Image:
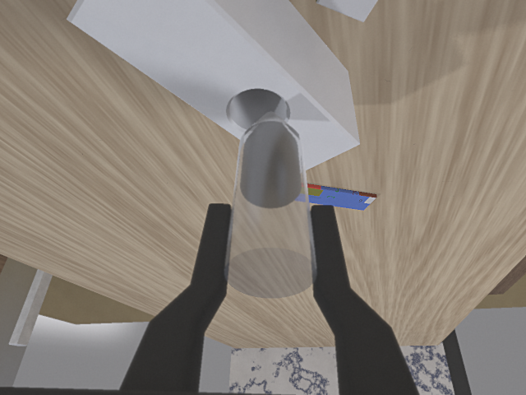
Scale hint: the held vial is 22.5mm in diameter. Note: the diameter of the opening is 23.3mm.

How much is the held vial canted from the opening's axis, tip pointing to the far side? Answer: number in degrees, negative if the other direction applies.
14
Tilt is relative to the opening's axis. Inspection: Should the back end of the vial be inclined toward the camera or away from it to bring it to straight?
The back end should be inclined 14° away from the camera.
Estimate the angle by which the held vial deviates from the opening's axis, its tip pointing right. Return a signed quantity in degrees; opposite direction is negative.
0
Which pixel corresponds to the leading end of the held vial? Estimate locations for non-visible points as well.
(270, 117)
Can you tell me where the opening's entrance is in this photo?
(258, 113)
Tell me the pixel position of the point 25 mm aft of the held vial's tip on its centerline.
(270, 157)
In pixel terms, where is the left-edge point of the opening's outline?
(229, 112)
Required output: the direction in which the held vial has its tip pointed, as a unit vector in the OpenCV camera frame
[0.02, -0.70, 0.71]
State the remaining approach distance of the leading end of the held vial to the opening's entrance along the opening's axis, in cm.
0.18 cm
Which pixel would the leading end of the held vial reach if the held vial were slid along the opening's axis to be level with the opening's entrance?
(271, 114)
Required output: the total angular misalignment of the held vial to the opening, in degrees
14
